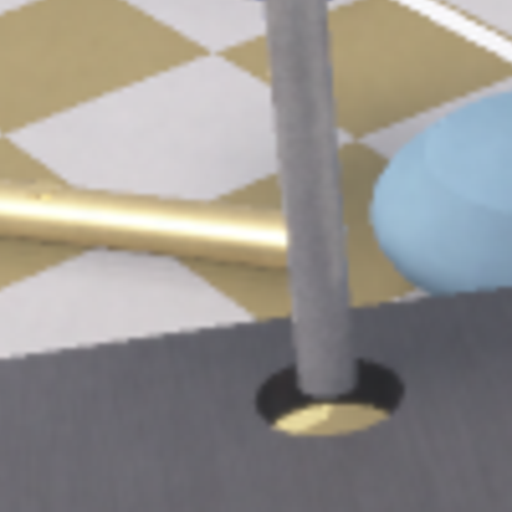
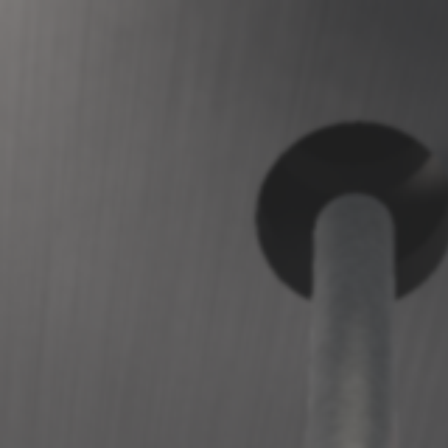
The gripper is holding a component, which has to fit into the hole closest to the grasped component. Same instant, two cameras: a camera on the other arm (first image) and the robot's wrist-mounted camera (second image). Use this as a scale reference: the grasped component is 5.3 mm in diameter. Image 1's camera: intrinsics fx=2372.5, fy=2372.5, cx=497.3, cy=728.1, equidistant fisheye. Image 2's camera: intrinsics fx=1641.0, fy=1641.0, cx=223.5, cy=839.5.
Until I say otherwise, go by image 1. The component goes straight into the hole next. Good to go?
Yes. It's lined up and straight, so push it straight in.
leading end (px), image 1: [327, 382]
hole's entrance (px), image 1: [329, 395]
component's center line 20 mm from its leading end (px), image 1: [310, 184]
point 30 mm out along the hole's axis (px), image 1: [302, 94]
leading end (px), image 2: [354, 230]
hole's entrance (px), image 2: [354, 220]
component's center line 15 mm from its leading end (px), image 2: [353, 352]
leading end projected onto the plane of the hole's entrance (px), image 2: [354, 220]
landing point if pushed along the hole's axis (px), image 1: [329, 395]
